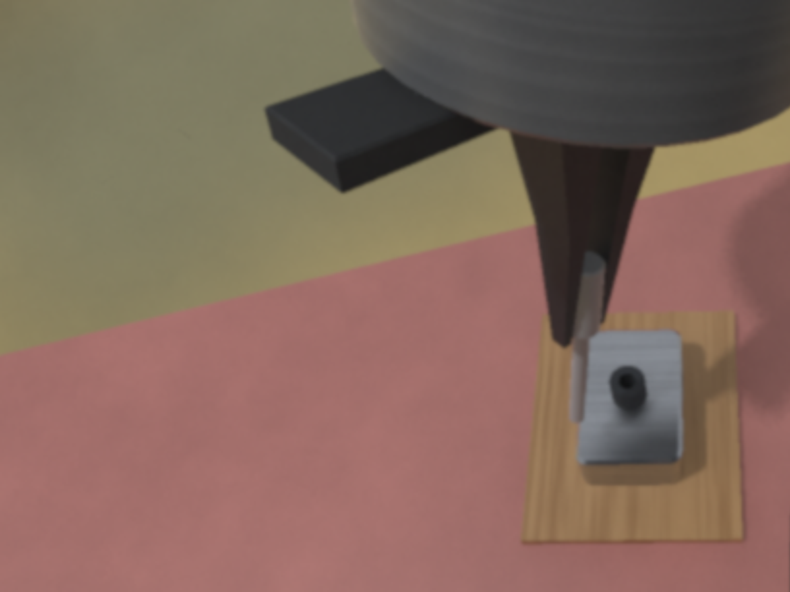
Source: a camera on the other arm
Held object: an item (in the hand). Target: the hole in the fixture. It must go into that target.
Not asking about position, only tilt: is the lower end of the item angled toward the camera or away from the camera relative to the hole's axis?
toward
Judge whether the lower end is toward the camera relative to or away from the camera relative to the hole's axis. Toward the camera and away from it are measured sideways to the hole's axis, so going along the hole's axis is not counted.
toward
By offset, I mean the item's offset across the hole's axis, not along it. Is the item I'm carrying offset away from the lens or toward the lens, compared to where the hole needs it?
It's offset toward the lens.
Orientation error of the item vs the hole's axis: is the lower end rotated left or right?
left
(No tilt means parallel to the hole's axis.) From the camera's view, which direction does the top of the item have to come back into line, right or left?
Left
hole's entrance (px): (627, 381)
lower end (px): (576, 417)
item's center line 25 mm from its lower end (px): (580, 355)
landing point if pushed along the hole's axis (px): (580, 429)
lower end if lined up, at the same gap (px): (624, 367)
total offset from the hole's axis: 20.6 mm
